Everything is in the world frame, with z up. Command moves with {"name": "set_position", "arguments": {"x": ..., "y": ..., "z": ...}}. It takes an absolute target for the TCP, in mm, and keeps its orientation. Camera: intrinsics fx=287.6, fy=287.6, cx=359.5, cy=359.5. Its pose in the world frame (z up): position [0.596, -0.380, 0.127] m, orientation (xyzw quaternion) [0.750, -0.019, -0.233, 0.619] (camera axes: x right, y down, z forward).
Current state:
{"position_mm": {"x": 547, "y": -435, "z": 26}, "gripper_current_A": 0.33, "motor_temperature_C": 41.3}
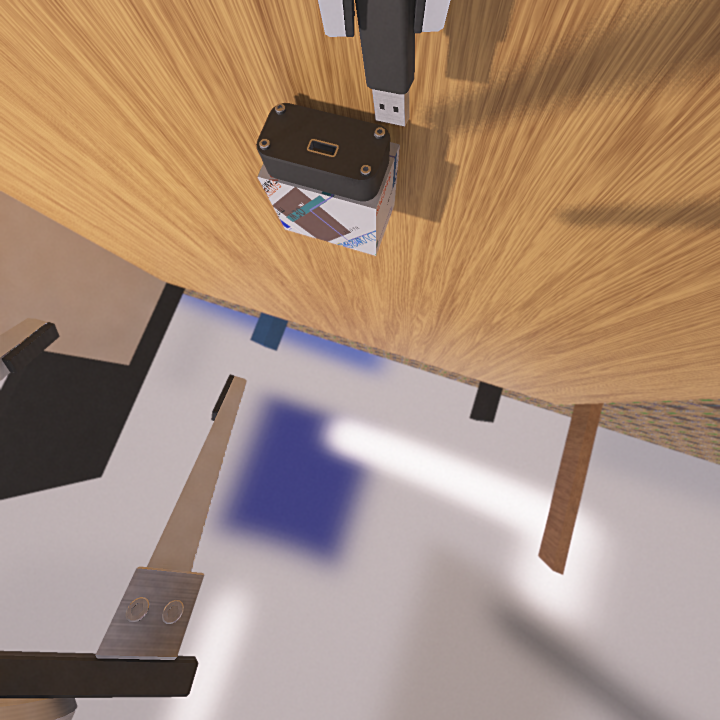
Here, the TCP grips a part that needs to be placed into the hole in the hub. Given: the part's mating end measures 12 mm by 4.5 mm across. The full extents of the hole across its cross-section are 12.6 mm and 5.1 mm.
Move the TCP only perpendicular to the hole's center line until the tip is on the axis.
{"name": "set_position", "arguments": {"x": 515, "y": -426, "z": 25}}
